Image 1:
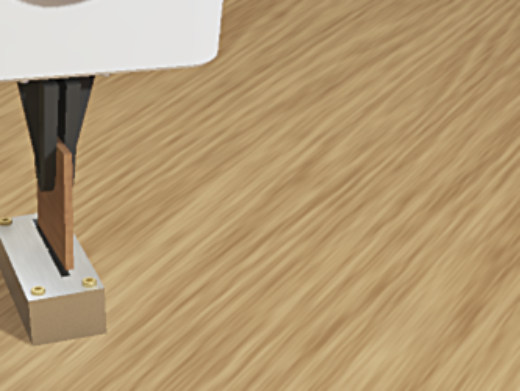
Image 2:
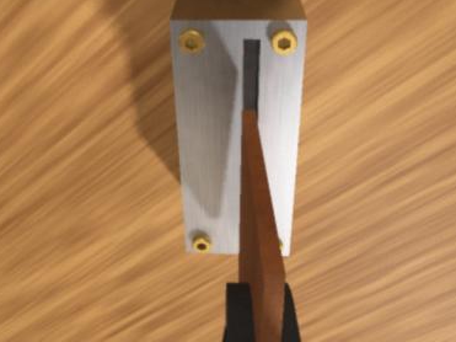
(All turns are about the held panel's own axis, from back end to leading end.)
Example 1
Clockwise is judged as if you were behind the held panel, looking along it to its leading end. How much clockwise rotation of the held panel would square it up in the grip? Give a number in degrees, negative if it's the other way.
0
